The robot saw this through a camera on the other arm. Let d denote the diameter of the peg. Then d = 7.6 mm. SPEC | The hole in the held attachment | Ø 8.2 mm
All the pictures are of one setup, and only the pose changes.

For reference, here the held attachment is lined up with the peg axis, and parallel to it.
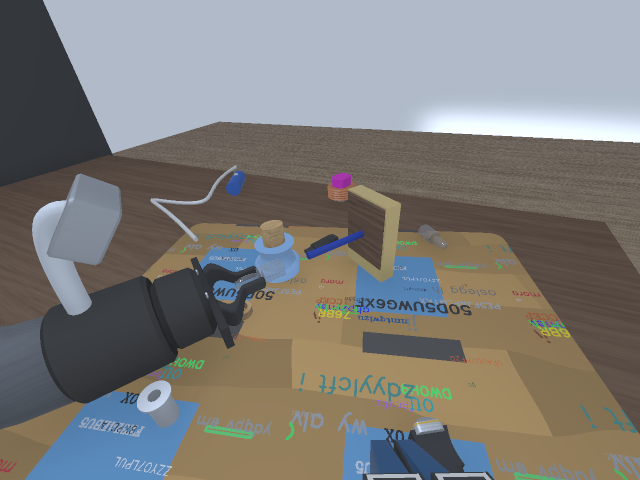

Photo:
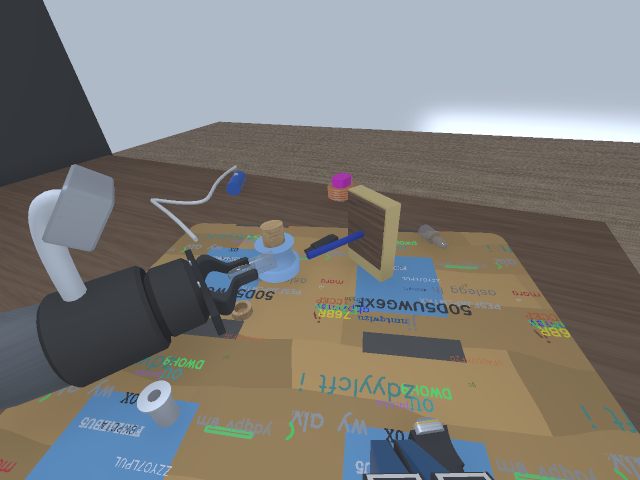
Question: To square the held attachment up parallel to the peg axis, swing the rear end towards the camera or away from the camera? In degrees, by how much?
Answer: Towards, 15°
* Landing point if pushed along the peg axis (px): (303, 247)
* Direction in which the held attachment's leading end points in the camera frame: [0.92, -0.35, 0.18]

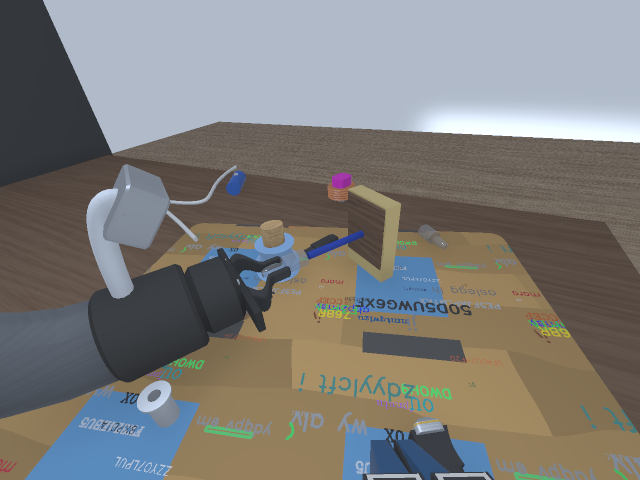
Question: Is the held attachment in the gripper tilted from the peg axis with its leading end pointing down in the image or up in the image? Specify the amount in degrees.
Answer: 0°
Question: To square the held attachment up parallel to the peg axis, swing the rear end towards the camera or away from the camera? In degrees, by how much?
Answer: 0°
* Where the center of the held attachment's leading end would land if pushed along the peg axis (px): (307, 255)
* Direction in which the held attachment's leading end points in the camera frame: [0.84, -0.33, 0.42]

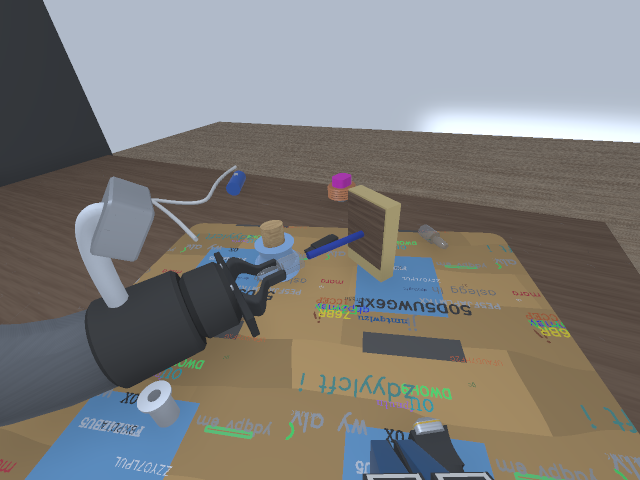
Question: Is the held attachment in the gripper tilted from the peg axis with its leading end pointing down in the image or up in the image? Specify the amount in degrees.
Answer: Up, 2°
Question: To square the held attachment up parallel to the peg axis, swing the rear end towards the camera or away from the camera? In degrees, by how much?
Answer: Towards, 3°
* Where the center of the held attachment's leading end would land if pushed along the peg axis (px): (308, 256)
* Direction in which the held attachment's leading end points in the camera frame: [0.85, -0.37, 0.38]

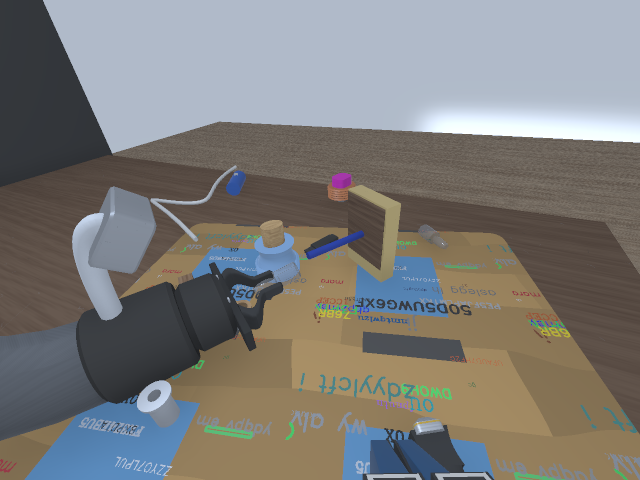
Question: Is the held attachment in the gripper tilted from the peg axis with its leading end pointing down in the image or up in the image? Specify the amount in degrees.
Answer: Up, 5°
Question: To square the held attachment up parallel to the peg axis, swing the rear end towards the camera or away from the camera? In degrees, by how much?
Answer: Towards, 11°
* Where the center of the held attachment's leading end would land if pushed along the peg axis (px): (310, 263)
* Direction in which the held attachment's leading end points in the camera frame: [0.86, -0.44, 0.25]

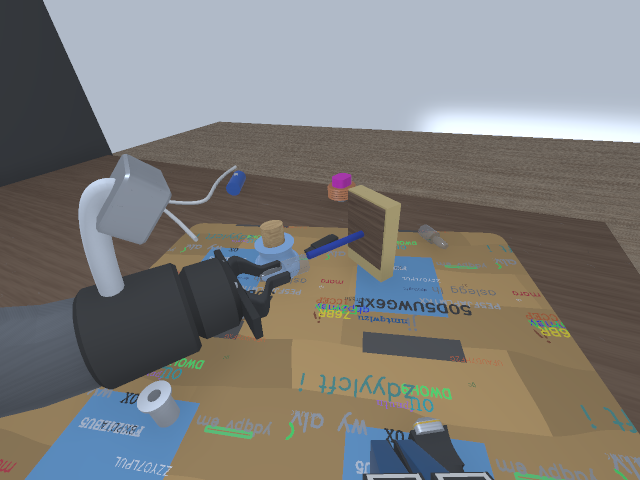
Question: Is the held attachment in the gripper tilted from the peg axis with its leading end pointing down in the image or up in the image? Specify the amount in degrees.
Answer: Down, 3°
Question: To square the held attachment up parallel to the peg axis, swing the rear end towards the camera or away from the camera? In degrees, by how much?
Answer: Away, 3°
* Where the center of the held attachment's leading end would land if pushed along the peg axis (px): (312, 259)
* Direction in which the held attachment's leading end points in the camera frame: [0.84, -0.28, 0.46]

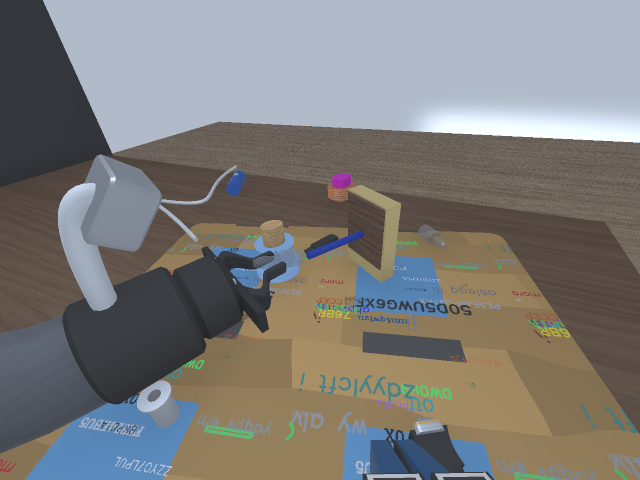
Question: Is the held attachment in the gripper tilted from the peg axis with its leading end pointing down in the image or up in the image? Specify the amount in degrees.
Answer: Down, 11°
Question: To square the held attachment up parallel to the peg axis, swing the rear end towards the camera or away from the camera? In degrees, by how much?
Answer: Away, 9°
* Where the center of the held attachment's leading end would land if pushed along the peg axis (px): (309, 252)
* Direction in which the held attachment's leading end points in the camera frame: [0.83, -0.11, 0.54]

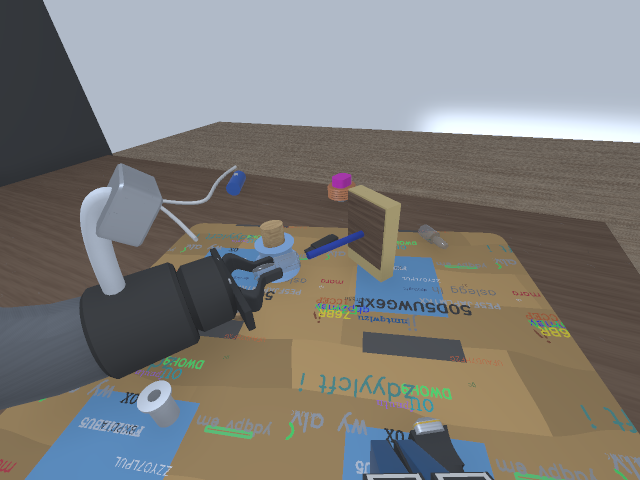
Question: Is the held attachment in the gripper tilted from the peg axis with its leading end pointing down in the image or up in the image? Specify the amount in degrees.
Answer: Down, 5°
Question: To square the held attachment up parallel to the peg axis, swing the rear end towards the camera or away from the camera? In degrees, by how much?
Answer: Towards, 13°
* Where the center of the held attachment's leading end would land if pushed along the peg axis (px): (306, 255)
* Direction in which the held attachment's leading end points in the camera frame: [0.93, -0.29, 0.21]
